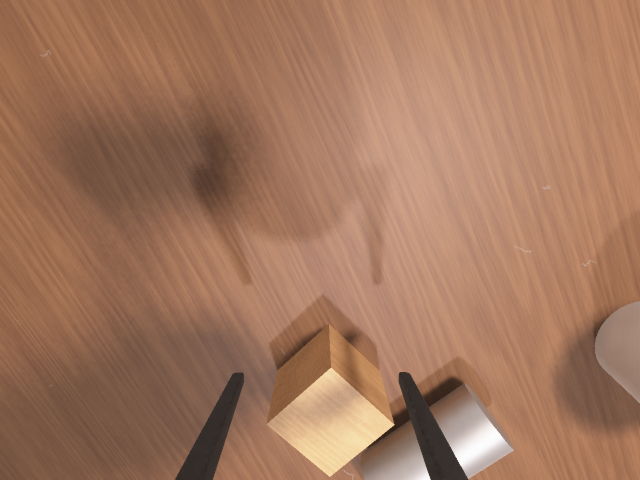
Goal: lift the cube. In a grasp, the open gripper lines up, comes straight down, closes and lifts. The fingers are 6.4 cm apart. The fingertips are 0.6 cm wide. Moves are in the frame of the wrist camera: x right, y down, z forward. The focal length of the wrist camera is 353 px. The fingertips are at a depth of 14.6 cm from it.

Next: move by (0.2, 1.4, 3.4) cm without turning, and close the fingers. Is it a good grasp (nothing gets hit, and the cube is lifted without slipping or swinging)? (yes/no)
no
